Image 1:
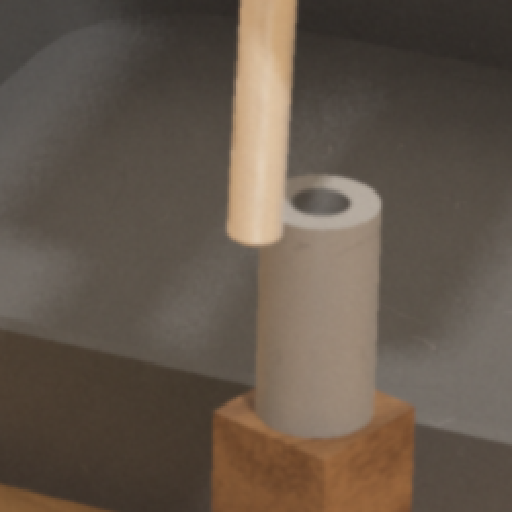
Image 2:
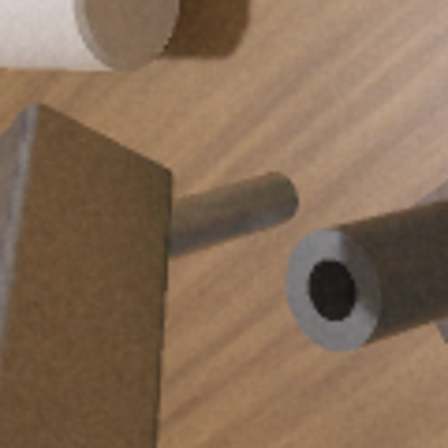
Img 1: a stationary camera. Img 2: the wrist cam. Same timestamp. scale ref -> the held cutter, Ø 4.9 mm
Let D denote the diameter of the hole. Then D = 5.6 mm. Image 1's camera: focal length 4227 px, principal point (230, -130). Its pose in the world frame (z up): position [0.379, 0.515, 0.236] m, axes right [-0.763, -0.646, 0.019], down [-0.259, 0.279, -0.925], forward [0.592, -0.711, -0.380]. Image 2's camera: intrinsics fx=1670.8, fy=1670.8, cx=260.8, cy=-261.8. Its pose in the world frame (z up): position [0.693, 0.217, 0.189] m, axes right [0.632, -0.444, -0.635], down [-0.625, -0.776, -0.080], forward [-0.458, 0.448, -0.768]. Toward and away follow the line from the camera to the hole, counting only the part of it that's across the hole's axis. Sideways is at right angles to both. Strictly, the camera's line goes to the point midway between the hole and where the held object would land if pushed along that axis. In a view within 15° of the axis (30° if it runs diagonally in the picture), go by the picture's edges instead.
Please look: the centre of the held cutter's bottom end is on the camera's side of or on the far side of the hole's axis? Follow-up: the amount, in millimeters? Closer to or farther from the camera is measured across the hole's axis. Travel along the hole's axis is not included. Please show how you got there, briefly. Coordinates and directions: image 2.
Image 2: leading end at (280, 197), hole at (331, 290)
Image 1: leading end at (254, 237), hole at (320, 202)
Let g be the gap along the axis, d the offset away from image 2's camera, and s the offset downward in image 2
s ≈ -9.3 mm
In image 2 it looks 2.4 mm out along the axis: 0.63 g + 0.78 d + 0.04 s = 2.4
In image 1 it looks -3.3 mm out along the axis: 0.89 g - 0.37 d + 0.25 s = -3.3
Solving: g = 0.3 mm, d = 3.3 mm
=> Far side, 3.3 mm
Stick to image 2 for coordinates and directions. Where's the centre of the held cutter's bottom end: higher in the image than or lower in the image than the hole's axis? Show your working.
Leading end at (280, 197), hole at (331, 290)
Gap along the axis ≈ 0.3 mm
Pushed straight in, it lands at (282, 196)
Its miss has a component of 102.6 px up in the image
Scale that way ≈ 11.08 px/mm
Offset = 102.6 / 11.08 = 9.3 mm
=> Higher
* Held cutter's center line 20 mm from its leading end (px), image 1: (266, 29)
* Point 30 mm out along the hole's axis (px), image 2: (103, 356)
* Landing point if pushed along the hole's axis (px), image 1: (254, 240)
